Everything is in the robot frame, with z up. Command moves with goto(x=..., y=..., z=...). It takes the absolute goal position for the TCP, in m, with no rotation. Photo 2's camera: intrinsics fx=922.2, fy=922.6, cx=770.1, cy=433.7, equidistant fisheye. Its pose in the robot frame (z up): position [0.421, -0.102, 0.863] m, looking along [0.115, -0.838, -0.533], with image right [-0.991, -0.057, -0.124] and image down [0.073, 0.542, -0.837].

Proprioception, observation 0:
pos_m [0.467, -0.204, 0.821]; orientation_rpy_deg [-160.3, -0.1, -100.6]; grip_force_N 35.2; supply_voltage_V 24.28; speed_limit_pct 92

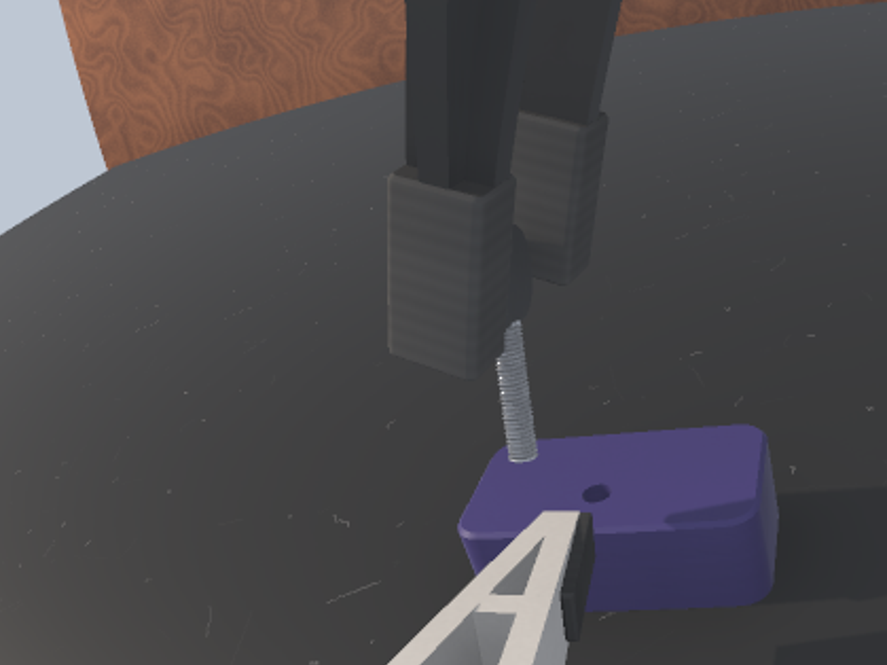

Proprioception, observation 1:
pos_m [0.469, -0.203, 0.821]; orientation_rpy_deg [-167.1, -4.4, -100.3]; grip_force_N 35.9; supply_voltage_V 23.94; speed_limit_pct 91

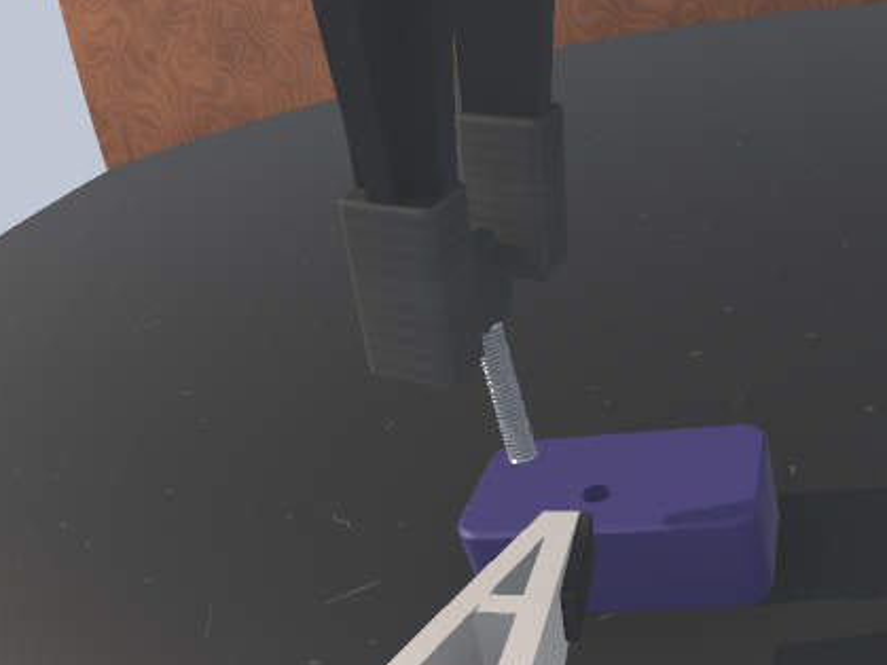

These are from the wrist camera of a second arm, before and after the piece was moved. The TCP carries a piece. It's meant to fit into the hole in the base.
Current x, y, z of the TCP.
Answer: [0.469, -0.203, 0.821]
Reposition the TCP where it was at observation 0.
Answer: goto(x=0.467, y=-0.204, z=0.821)
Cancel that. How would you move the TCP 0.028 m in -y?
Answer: goto(x=0.469, y=-0.231, z=0.821)
